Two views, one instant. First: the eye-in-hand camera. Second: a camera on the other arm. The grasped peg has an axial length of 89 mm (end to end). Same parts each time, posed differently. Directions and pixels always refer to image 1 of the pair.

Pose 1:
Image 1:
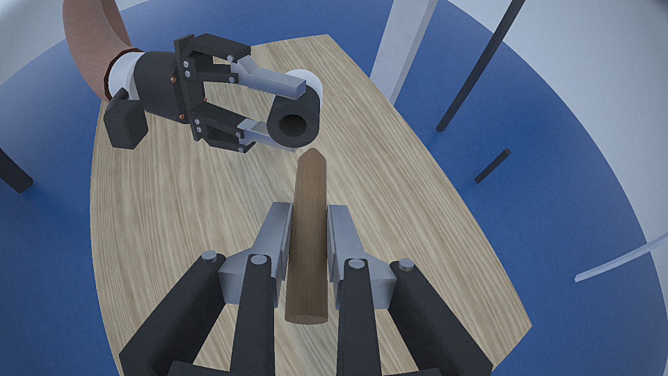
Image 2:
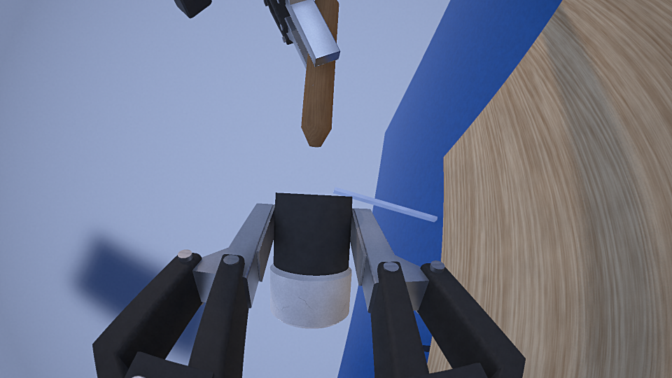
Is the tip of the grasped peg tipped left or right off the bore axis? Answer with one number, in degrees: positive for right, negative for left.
0
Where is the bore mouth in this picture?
x=292, y=127
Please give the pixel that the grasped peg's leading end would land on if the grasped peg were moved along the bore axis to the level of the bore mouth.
x=314, y=127

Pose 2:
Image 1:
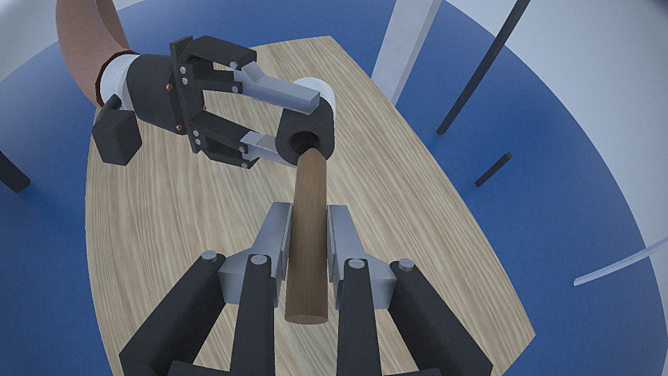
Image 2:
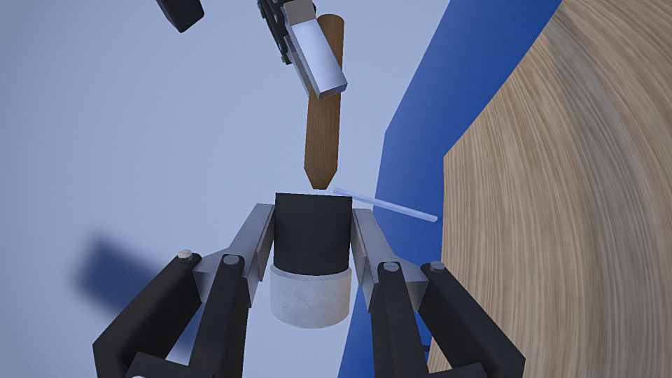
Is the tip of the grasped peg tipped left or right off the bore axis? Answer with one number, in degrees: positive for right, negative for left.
0
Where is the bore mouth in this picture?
x=304, y=145
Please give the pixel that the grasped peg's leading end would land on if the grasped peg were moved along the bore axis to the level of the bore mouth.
x=312, y=149

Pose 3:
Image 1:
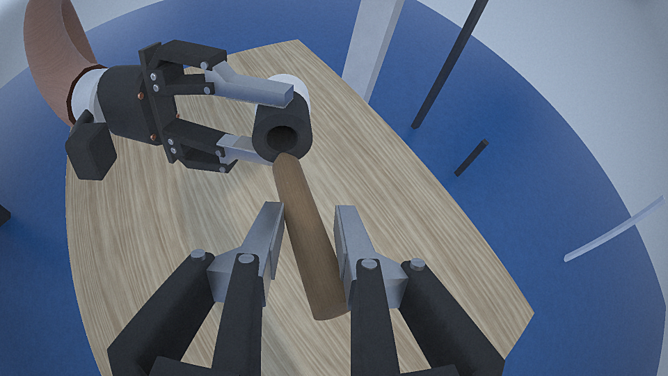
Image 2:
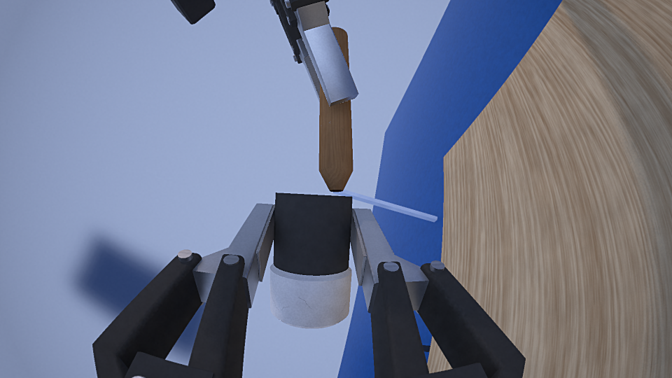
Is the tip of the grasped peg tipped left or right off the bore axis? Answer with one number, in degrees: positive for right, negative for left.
-10
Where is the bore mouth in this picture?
x=282, y=140
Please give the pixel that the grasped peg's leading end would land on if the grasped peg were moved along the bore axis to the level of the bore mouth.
x=283, y=154

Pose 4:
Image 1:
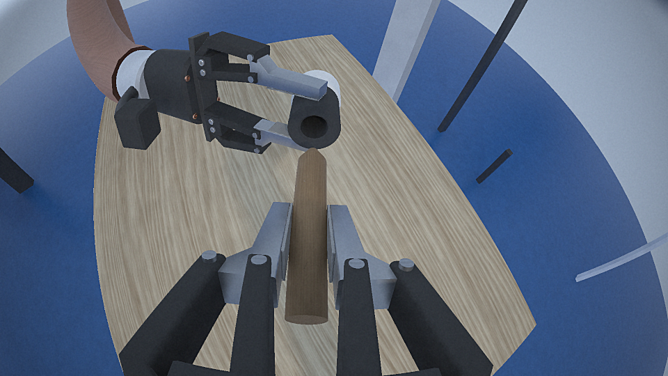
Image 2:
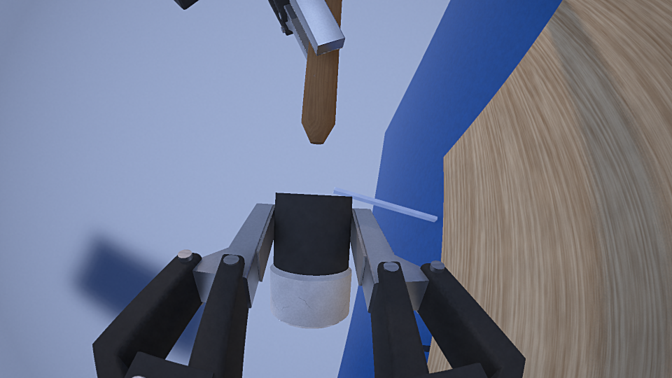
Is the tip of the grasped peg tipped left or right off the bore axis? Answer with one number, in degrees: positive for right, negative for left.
0
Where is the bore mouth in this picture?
x=314, y=128
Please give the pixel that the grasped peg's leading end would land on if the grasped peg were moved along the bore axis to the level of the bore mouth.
x=314, y=128
